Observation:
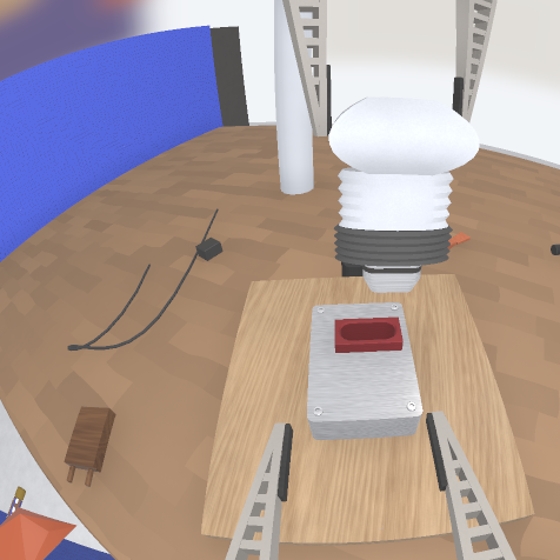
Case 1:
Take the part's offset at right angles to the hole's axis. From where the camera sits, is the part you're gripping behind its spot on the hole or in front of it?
Behind
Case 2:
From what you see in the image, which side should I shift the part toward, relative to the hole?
The left
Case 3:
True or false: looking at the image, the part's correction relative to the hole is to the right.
False
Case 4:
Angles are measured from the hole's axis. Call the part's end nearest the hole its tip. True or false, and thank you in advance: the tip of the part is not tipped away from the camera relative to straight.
True
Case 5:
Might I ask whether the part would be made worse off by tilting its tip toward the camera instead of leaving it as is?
Yes
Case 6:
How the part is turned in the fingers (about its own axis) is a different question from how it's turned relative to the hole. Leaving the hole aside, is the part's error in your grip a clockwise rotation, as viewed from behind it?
Yes
